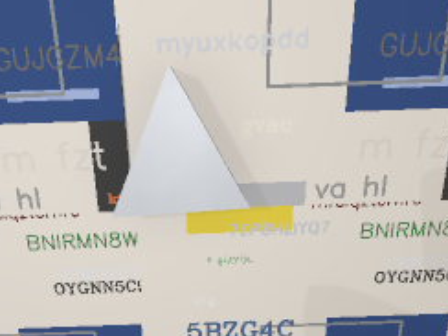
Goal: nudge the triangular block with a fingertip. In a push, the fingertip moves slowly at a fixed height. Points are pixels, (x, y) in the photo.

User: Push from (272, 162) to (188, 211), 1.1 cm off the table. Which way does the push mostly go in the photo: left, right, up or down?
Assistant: left

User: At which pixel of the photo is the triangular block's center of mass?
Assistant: (177, 161)

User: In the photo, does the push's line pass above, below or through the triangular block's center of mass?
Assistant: Below it

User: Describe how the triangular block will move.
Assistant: It slides, and turns clockwise by about 60° (seen from above).
